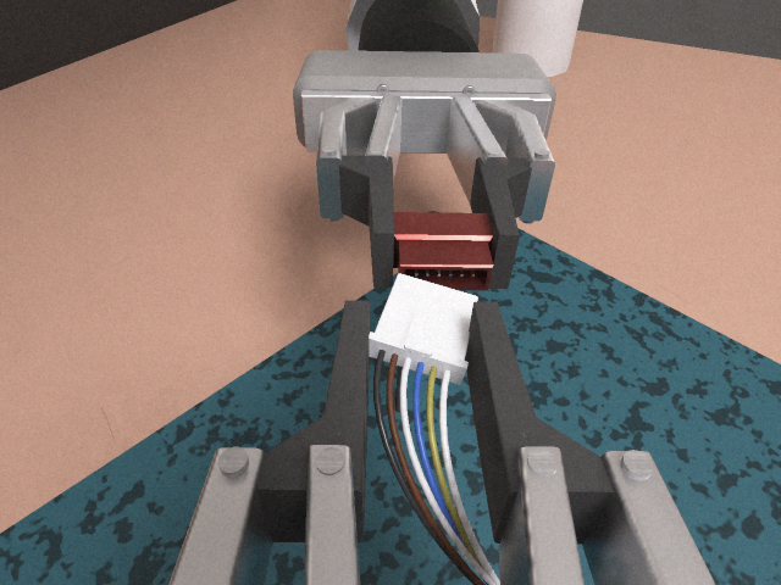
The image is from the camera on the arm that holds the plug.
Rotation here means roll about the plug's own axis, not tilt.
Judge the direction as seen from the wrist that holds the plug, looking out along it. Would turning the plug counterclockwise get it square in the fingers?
Yes
